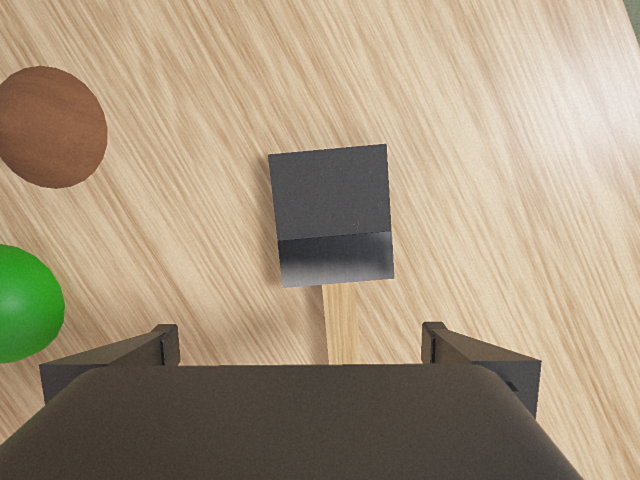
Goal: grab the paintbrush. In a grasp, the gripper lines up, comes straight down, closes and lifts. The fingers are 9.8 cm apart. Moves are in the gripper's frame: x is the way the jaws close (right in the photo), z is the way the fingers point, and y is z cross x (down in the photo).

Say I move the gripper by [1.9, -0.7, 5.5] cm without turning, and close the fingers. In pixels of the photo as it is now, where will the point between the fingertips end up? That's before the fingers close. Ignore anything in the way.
[340, 283]

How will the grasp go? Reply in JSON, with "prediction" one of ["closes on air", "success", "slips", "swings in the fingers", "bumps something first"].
{"prediction": "closes on air"}

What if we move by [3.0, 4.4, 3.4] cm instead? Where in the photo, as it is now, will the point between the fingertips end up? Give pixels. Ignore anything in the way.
[363, 394]

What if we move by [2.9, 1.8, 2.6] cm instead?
[363, 353]
